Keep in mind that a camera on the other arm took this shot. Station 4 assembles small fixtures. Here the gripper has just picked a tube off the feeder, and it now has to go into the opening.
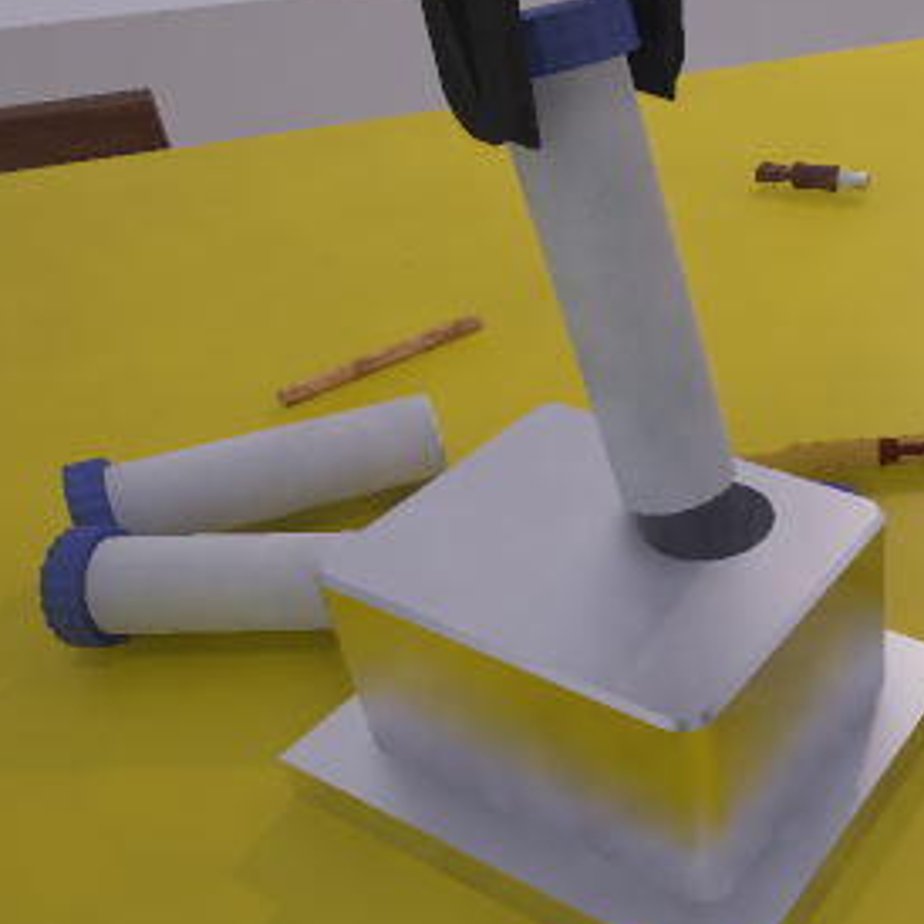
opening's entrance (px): (707, 519)
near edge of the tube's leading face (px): (680, 511)
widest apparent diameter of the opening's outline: 136 px
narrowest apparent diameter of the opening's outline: 80 px
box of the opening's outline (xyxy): [639, 480, 774, 561]
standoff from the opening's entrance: 4.3 mm
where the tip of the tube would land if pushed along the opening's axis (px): (682, 504)
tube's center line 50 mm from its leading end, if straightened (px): (656, 289)
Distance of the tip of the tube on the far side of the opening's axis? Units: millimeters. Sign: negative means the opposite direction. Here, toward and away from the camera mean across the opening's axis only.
6.9
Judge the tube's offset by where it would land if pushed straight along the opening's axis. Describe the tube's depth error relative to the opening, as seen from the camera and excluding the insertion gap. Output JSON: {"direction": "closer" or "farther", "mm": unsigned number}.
{"direction": "farther", "mm": 6.9}
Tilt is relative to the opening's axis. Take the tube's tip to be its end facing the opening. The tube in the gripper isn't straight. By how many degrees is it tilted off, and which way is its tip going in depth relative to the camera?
11°, tip toward the camera
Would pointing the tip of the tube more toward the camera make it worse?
Yes
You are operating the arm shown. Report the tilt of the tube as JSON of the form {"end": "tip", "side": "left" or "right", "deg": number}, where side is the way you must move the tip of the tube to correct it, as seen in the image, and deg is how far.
{"end": "tip", "side": "left", "deg": 9}
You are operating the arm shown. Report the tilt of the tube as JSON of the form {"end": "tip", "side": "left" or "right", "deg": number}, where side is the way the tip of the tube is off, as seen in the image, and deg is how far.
{"end": "tip", "side": "right", "deg": 9}
